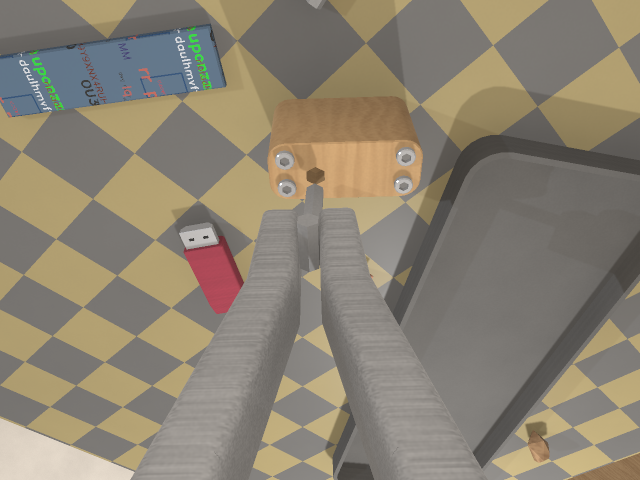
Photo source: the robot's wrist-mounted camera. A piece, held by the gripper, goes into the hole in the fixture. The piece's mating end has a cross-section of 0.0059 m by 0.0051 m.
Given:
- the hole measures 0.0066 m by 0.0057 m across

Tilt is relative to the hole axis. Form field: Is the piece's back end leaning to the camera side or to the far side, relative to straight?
The back end leans 2° to the camera side.

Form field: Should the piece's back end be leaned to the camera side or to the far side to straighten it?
The back end should be leaned 2° to the far side.

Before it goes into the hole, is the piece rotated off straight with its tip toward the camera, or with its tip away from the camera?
It's rotated with its tip away from the camera.

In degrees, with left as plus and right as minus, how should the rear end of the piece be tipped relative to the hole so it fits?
-3°

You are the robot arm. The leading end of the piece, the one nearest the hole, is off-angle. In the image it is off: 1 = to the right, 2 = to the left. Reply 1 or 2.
1

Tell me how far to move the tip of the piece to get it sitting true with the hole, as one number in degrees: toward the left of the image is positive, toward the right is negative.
3°

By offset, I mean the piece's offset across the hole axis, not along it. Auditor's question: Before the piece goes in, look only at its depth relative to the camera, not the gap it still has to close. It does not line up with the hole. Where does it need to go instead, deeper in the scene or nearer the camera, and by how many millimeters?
Nearer the camera, 2.7 mm

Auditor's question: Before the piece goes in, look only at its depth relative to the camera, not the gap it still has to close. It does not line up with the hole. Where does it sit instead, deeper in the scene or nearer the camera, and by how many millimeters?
Deeper in the scene, 2.7 mm
